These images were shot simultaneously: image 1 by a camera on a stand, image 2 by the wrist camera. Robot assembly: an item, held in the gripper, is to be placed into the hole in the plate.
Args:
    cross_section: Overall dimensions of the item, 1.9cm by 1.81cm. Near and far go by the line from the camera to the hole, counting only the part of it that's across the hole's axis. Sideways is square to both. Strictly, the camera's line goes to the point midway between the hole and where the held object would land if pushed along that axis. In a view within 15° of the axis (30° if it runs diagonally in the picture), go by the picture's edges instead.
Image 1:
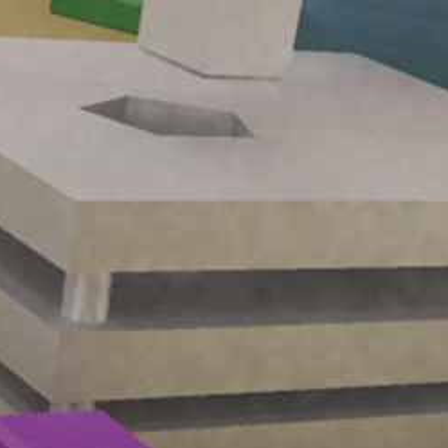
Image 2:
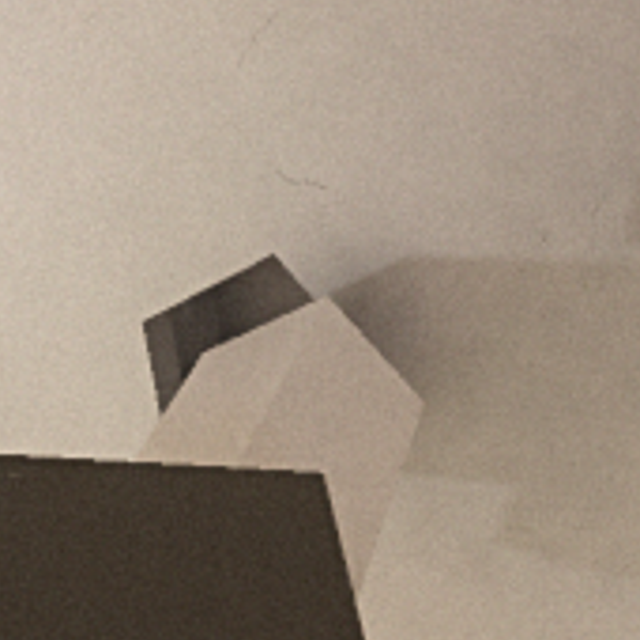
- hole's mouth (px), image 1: (171, 117)
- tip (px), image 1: (213, 62)
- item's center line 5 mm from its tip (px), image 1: (220, 23)
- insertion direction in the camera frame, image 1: [-0.15, 0.93, 0.33]
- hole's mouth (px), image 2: (252, 386)
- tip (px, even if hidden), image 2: (308, 406)
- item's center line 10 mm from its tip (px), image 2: (280, 464)
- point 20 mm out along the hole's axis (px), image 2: (191, 478)
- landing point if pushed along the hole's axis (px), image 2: (323, 378)
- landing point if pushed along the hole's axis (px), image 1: (206, 114)

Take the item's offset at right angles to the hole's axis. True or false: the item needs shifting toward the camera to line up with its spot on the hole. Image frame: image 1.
True

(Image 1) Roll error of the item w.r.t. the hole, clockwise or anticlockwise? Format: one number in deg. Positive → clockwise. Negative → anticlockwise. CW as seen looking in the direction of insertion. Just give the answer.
0

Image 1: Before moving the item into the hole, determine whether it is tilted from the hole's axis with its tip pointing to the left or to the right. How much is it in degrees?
left, 2°

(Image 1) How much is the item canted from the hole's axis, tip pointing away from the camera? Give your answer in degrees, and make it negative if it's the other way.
5

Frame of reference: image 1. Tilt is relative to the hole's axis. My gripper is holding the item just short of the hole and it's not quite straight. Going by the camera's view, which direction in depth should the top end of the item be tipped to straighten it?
Away from the camera

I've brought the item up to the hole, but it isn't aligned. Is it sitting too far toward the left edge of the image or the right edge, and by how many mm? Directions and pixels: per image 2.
The right edge, 5.2 mm
